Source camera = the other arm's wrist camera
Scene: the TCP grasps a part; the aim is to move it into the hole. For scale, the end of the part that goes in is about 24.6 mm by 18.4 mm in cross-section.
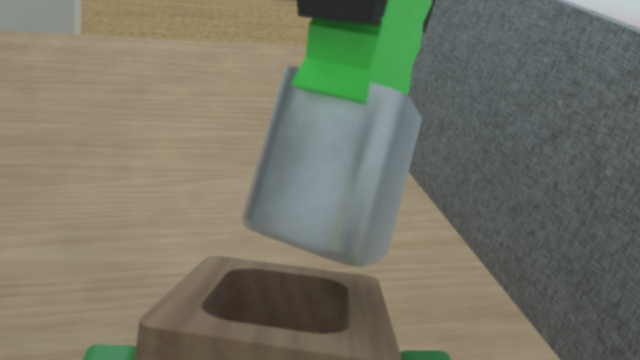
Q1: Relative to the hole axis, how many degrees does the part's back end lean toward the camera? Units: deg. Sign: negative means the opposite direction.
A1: -4
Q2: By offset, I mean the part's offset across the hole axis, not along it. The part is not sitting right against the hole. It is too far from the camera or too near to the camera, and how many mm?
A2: Too far from the camera, by 2.7 mm.
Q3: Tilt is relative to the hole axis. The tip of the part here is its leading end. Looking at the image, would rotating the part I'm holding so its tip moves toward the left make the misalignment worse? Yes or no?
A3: Yes
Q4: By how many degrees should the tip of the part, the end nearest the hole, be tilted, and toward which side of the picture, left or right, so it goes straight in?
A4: 11° to the right
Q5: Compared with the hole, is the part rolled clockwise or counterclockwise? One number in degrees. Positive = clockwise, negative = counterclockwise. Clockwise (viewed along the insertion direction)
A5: 16
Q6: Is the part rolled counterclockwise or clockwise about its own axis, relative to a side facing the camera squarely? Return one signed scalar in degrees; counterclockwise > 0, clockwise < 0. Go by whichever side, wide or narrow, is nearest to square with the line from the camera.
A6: -15
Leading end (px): (316, 242)
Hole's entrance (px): (281, 295)
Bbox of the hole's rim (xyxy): [191, 265, 351, 338]
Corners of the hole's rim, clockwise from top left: (232, 265), (347, 280), (351, 338), (191, 315)
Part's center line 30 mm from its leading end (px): (369, 51)
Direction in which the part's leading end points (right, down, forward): [-0.28, 0.95, -0.15]
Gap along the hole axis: 7.3 mm
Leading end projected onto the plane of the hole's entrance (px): (312, 293)
